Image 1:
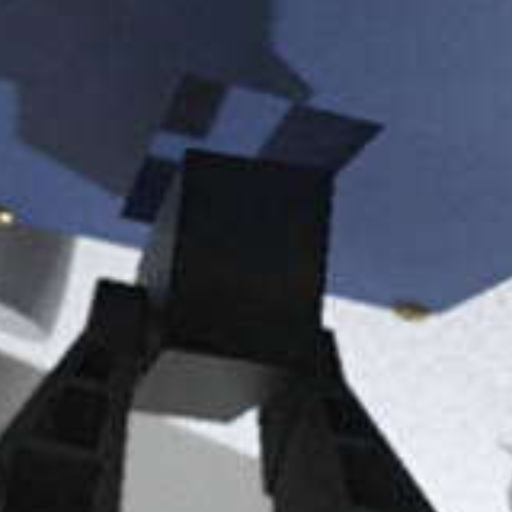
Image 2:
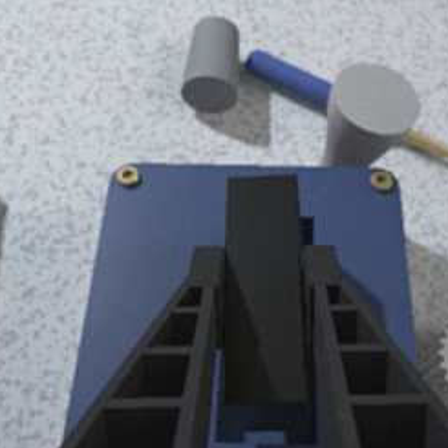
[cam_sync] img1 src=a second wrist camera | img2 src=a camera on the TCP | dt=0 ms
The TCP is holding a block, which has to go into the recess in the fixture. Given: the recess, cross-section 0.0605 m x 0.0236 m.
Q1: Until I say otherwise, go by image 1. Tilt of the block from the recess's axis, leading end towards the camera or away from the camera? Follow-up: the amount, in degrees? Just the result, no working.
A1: 0.6° towards
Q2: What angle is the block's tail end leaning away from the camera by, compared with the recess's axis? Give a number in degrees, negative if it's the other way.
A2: 0.6
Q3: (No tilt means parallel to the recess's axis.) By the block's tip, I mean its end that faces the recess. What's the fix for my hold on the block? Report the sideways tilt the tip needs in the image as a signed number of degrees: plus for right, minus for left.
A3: 4.3°
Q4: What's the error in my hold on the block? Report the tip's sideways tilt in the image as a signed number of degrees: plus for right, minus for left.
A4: -4.3°
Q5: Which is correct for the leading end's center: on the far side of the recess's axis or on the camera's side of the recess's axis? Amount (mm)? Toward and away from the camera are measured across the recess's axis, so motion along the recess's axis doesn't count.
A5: 2.4 mm to the camera's side
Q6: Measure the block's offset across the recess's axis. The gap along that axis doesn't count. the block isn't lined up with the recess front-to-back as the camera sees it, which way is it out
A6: forward, toward the camera
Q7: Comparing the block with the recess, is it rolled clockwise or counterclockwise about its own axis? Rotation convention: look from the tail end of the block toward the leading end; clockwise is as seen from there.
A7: counterclockwise
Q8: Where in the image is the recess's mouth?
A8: [230, 178]
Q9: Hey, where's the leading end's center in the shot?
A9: [221, 222]
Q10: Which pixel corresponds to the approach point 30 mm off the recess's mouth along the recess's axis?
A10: [187, 400]
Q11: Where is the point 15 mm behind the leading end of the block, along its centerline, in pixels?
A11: [208, 335]
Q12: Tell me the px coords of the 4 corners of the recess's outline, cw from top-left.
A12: [184, 73], [386, 125], [261, 251], [117, 217]
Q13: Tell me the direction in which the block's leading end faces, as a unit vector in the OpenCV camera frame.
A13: [0.11, -0.94, 0.32]
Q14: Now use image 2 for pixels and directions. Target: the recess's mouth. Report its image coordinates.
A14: [269, 318]
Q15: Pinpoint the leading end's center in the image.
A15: [270, 317]
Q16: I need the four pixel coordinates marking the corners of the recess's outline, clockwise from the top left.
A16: [229, 214], [314, 216], [317, 445], [214, 442]
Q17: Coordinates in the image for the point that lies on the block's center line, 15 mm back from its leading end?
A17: [265, 291]
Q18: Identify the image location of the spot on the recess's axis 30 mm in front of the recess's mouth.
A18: [269, 266]
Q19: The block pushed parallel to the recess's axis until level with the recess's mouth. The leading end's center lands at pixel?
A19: [270, 327]
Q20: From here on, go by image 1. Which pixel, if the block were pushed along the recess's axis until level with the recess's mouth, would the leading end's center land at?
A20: [230, 173]
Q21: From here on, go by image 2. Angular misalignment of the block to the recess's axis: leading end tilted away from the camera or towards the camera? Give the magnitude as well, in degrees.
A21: 0.0°
